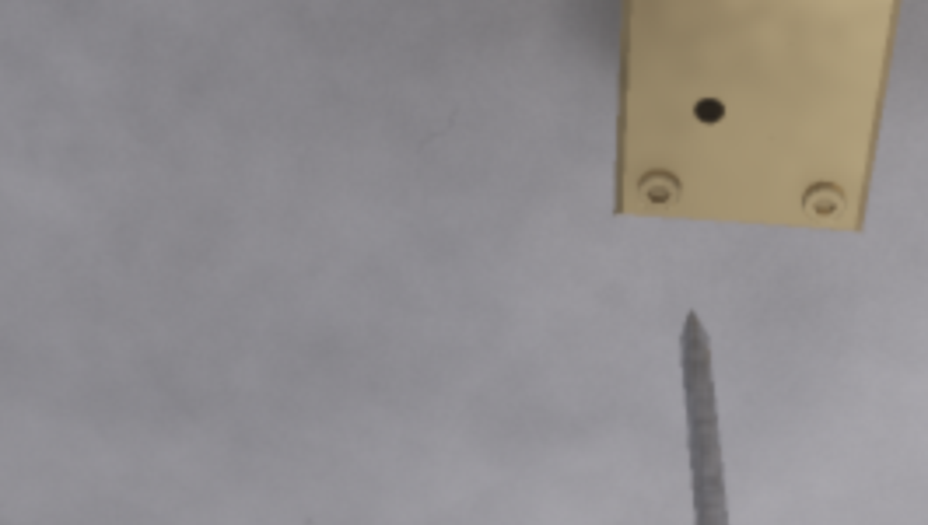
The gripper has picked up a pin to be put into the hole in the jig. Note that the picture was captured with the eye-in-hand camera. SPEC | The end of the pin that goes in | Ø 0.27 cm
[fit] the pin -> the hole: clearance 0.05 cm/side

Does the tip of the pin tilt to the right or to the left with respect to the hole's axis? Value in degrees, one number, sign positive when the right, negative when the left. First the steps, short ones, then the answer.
Tip at (691, 311)
20 mm back along its center line: (706, 462)
If it were straight, that would be at (683, 463)
The difference has a component of 22.3 px to the right
At about 11.91 px/mm, that's 22.3 / 11.91 = 1.9 mm
Its back end leans asin(1.9 / 20) = 5° that way, so its tip points to the left
Answer: -5

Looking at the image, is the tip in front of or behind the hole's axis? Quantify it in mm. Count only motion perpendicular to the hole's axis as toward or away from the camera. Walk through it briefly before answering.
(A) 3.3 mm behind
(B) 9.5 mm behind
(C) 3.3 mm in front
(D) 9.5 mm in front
Tip at (691, 311), hole at (709, 110)
Gap along the axis ≈ 41.1 mm
Pushed straight in, it lands at (703, 86)
Its miss has a component of 23.8 px toward the viewer
Scale that way ≈ 7.26 px/mm
Offset = 23.8 / 7.26 = 3.3 mm
Answer: C

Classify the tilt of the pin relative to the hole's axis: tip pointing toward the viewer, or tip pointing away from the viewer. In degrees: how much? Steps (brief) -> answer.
If it were straight, the pin would be seen about 40° from end-on
It's seen about 39° from end-on
Its back end leans 40 - 39 = 1° toward the viewer, so its tip points away from the viewer
Answer: away, 1°
